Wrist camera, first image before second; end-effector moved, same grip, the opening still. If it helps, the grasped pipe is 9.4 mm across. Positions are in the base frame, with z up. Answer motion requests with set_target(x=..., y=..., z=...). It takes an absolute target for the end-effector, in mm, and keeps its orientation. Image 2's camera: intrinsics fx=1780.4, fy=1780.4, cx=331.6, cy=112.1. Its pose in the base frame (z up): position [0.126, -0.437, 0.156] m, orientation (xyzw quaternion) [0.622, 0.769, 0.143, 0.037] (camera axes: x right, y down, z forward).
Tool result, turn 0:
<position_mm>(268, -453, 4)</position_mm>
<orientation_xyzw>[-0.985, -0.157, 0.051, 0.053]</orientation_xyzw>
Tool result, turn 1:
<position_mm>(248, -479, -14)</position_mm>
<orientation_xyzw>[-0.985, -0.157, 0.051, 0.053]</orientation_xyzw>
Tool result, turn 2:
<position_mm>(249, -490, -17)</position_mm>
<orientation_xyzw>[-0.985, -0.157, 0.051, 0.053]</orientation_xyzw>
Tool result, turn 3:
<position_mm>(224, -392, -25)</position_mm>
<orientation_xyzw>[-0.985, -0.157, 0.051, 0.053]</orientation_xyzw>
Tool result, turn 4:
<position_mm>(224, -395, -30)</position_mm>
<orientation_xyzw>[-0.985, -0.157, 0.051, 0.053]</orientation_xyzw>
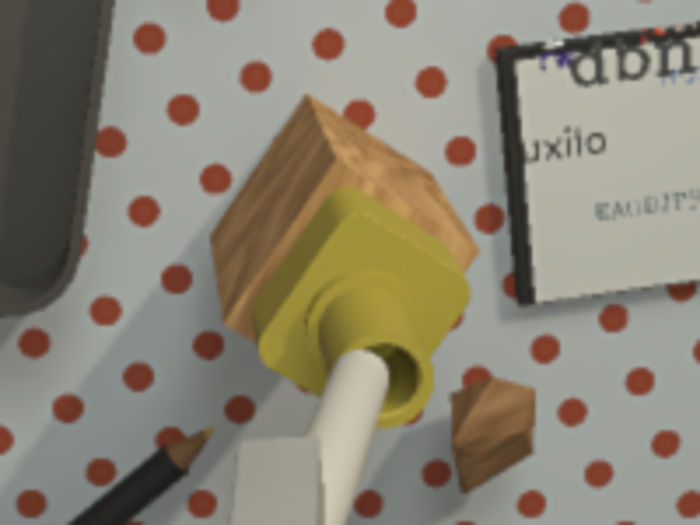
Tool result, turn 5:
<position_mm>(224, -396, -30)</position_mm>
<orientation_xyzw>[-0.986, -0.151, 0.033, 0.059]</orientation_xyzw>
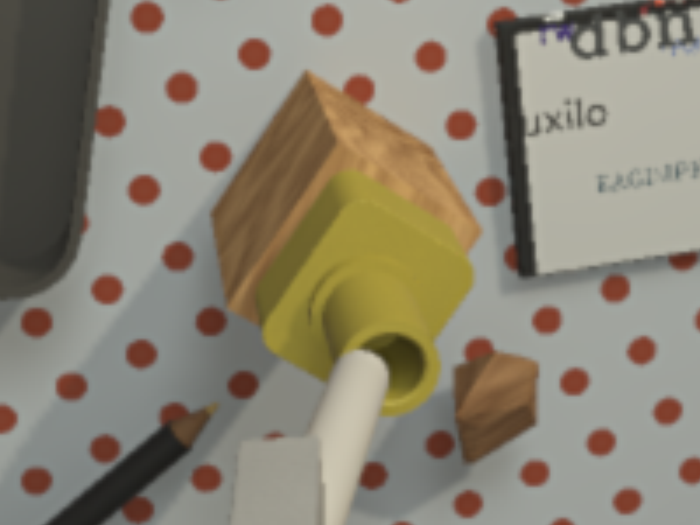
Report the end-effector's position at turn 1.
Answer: (248, -479, -14)
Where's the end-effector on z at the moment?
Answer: -30
